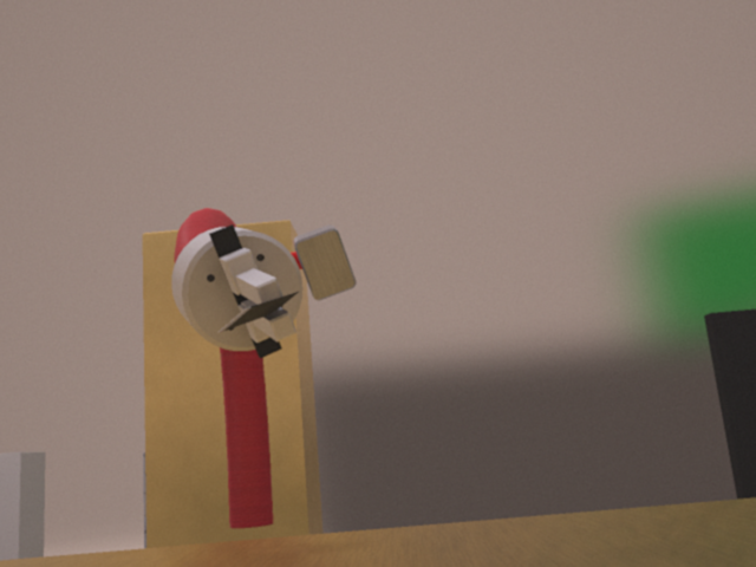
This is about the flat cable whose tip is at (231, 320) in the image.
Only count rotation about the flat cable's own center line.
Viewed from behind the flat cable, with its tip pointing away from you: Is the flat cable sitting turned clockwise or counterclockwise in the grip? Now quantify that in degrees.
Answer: Clockwise, 23 deg

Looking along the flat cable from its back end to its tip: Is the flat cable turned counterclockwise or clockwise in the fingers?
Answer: Clockwise
